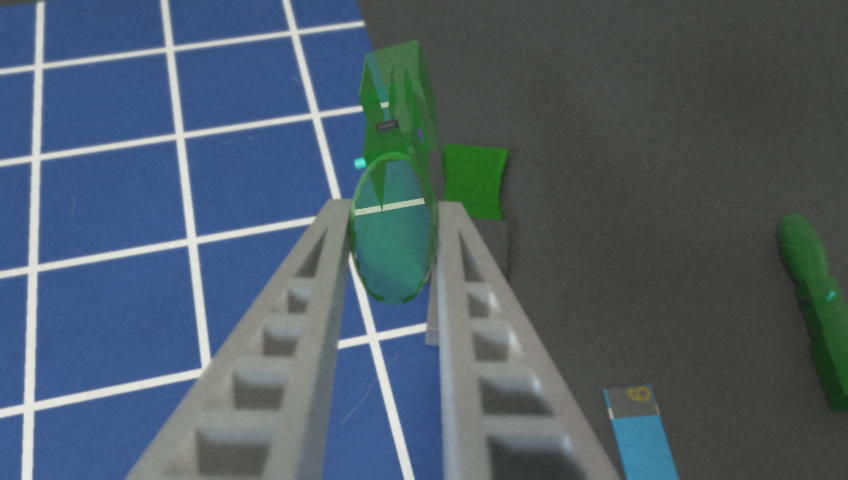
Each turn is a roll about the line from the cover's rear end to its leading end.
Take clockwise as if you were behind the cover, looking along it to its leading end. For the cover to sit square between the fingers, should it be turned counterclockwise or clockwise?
Clockwise
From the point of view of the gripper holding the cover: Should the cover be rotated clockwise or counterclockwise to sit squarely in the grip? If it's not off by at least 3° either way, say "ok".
Clockwise
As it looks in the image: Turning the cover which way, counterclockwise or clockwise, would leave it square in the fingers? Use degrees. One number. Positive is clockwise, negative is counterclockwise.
18
